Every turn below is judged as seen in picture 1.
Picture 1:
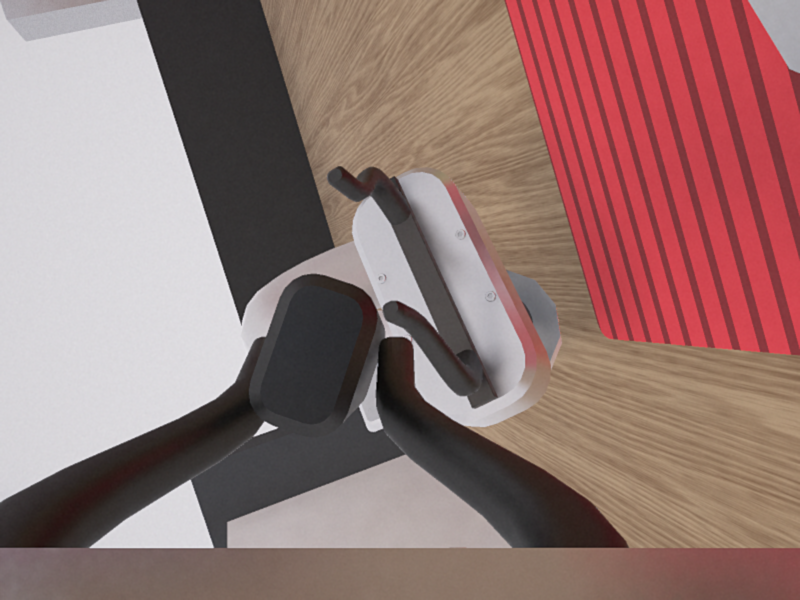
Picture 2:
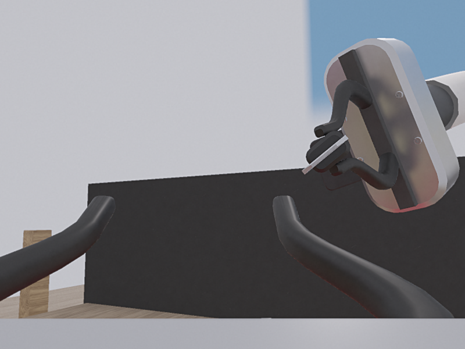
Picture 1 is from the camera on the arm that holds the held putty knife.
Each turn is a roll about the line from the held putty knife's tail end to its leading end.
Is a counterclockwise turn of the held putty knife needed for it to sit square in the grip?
yes
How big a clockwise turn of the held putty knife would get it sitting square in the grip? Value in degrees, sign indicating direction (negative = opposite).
-18.3
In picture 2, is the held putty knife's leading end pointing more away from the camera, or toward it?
toward
